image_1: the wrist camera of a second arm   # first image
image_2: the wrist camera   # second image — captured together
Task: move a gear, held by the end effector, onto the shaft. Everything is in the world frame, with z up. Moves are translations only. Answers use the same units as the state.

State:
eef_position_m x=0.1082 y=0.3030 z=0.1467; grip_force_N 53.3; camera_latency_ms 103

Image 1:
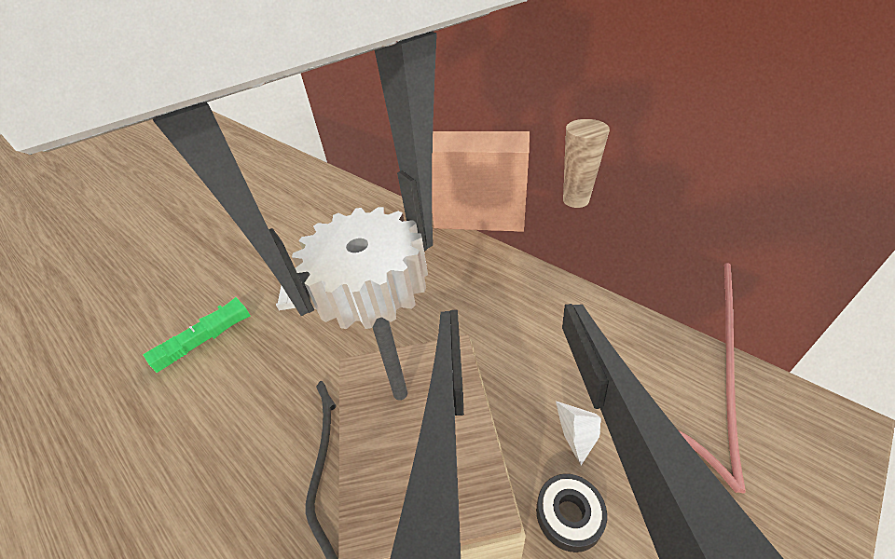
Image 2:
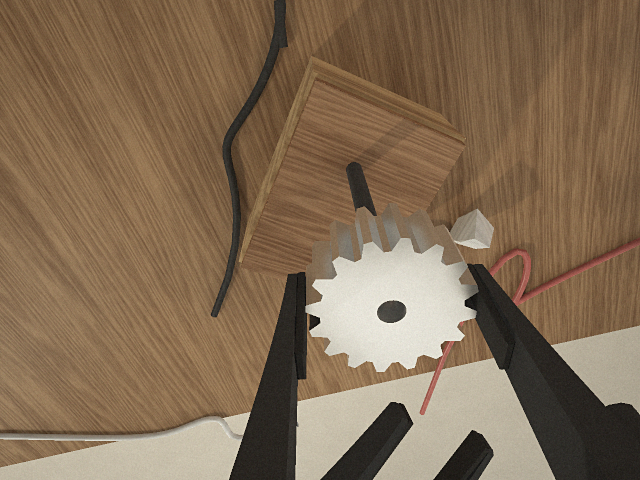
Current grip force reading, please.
53.3 N
